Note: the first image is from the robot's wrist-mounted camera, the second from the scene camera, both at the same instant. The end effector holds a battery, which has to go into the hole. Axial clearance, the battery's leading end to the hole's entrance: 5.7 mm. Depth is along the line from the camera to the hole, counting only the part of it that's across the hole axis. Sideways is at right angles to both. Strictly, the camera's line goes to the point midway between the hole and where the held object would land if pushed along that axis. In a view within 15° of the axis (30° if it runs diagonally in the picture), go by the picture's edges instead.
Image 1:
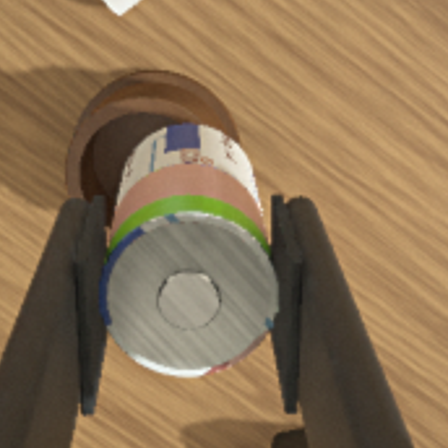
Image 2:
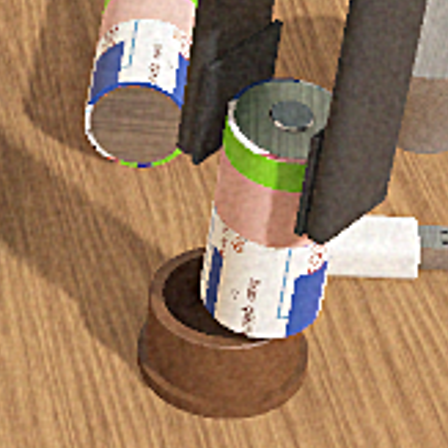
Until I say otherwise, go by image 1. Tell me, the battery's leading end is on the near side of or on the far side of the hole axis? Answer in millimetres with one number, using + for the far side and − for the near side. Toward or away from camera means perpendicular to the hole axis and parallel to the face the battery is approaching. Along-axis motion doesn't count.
-3.7
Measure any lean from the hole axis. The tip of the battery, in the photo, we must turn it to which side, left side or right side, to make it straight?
right
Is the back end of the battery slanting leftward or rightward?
It slants rightward.
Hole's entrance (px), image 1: (144, 177)
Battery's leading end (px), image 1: (188, 187)
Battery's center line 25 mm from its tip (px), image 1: (188, 234)
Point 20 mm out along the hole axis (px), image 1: (128, 210)
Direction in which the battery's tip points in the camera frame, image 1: [-0.01, -0.31, 0.95]
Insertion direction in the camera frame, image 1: [0.10, -0.30, 0.95]
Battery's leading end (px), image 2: (260, 294)
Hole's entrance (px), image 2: (225, 294)
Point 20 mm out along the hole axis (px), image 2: (229, 222)
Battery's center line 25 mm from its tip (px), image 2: (275, 209)
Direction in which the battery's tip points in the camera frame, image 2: [-0.08, 0.81, 0.58]
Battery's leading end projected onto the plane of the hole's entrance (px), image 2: (259, 314)
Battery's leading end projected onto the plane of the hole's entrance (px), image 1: (191, 178)
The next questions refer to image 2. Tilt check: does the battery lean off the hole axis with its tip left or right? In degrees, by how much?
4.6 deg left
